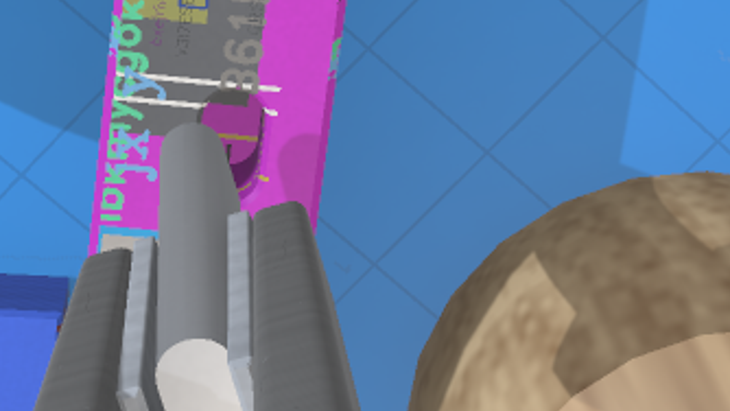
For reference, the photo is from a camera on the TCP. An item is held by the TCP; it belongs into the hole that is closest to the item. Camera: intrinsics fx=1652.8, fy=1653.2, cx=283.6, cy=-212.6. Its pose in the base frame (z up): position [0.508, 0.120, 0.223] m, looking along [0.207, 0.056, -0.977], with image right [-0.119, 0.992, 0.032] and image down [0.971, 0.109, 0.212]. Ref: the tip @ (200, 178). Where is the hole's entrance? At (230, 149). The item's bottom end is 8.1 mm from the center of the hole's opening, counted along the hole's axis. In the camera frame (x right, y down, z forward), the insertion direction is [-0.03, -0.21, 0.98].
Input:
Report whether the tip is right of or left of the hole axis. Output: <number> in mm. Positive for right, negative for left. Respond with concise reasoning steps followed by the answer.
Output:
Tip at (200, 178), hole at (230, 149)
Gap along the axis ≈ 8.1 mm
Pushed straight in, it lands at (201, 144)
Its miss has a component of 29.0 px left
Scale that way ≈ 9.51 px/mm
Offset = 29.0 / 9.51 = 3.0 mm
Answer: -3.0
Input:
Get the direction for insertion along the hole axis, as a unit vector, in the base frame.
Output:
[0.00, 0.00, -1.00]
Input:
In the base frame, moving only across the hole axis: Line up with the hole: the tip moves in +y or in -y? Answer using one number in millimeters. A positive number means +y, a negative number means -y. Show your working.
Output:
Move right ≈ 3.0 mm, along [-0.09, 1.00, 0.00]
Move away from the camera ≈ 0.5 mm, along [1.00, 0.09, 0.00]
y: 3.0 × 1.0 + 0.5 × 0.09 = 3.0 mm
Answer: 3.0
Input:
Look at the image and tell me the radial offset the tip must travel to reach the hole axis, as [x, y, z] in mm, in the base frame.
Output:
[0.2, 3.1, 0.0]
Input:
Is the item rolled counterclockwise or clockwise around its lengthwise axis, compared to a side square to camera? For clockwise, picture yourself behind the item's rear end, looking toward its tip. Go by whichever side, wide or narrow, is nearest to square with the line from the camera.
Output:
Counterclockwise
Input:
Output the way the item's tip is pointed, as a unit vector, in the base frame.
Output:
[-0.01, -0.03, -1.00]
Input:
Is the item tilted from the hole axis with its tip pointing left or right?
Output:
Left
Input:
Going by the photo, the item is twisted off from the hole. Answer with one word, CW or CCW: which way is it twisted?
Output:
CCW
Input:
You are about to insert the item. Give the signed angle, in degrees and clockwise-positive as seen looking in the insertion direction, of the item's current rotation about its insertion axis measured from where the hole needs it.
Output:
-22°
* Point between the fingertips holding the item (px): (208, 277)
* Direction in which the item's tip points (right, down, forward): [-0.06, -0.23, 0.97]
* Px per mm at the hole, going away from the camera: 8.8
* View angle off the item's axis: 26°
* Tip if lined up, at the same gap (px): (230, 183)
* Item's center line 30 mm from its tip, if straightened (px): (194, 339)
